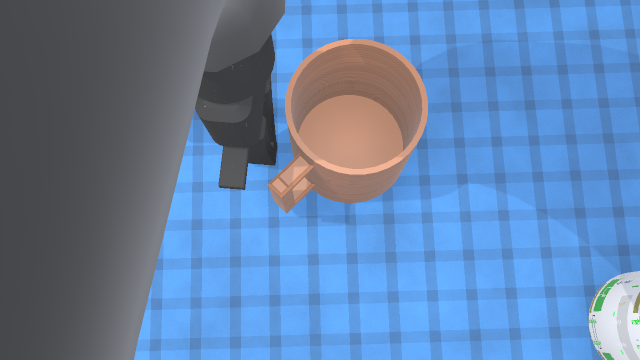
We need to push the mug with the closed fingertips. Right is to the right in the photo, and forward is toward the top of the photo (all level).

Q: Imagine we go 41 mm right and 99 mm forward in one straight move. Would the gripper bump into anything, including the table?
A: Yes
